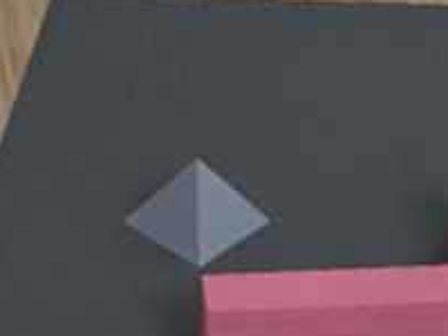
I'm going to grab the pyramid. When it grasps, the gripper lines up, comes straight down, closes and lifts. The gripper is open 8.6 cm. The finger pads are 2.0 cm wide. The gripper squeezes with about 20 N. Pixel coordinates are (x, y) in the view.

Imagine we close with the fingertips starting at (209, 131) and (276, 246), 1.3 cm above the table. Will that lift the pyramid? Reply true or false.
false
